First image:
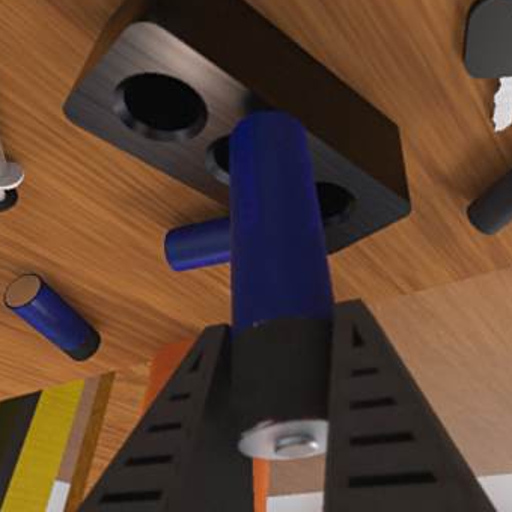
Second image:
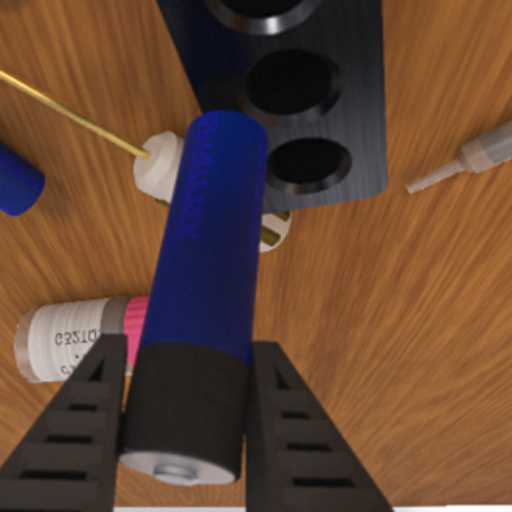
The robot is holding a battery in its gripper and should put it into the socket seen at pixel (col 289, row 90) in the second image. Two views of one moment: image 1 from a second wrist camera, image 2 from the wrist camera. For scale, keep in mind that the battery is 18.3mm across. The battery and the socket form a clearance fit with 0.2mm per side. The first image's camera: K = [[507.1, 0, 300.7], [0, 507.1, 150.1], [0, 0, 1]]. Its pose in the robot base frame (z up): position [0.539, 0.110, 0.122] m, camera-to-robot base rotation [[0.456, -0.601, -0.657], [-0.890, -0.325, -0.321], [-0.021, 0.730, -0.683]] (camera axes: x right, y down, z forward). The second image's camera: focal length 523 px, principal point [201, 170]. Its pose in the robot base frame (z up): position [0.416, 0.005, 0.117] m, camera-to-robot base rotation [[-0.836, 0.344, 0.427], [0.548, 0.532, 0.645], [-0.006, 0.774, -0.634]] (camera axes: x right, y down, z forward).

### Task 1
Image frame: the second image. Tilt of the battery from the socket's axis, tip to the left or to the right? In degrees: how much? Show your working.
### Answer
Tip at [227, 139]
50 mm back along its center line: [192, 364]
If it were straight, that would be at [234, 369]
The difference has a component of 40.7 px to the left
At about 6.21 px/mm, that's 40.7 / 6.21 = 6.6 mm
Its back end leans asin(6.6 / 50) = 8° that way, so its tip points to the right
Answer: right, 8°
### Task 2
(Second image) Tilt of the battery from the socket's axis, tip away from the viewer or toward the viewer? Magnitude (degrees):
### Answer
away, 2°
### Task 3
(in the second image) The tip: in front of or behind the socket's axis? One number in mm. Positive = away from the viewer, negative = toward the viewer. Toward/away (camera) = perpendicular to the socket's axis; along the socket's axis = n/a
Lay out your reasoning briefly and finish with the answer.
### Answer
The second image: tip at [227, 139], socket at [289, 90]
The first image: tip at [268, 139], socket at [247, 162]
Let g be the gap along the axis, d the offset away from the second image's camera, and s the offset to the right in the second image
s ≈ -14.3 mm
In the second image it looks 8.3 mm out along the axis: 0.68 g + 0.73 d + 0.07 s = 8.3
In the first image it looks -6.0 mm out along the axis: 0.75 g - 0.45 d + 0.48 s = -6.0
Solving: g = 5.6 mm, d = 7.5 mm
Answer: 7.5
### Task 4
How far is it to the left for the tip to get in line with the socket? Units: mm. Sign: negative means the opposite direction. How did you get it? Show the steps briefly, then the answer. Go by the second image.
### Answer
Tip at [227, 139], socket at [289, 90]
Gap along the axis ≈ 5.6 mm
Pushed straight in, it lands at [226, 121]
Its miss has a component of 65.2 px to the left
Scale that way ≈ 4.56 px/mm
Offset = 65.2 / 4.56 = 14.3 mm
Answer: -14.3
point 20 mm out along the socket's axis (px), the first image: [239, 225]
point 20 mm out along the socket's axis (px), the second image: [299, 162]
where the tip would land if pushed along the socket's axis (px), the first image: [269, 123]
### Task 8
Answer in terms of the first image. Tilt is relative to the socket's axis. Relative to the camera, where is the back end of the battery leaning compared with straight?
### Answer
Toward the camera
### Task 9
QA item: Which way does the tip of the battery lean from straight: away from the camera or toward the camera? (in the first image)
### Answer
The tip leans 4° away from the camera.
